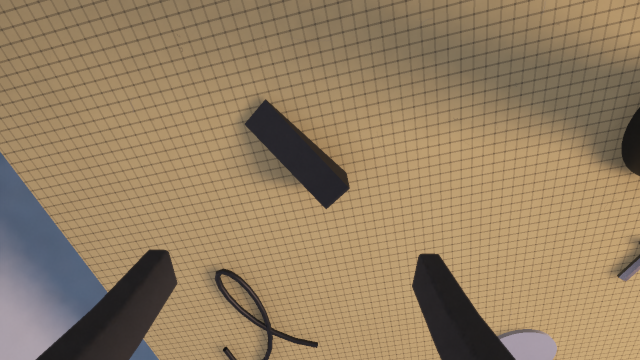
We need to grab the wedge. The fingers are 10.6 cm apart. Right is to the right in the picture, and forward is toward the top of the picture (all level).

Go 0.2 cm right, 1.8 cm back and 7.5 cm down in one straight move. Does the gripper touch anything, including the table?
No
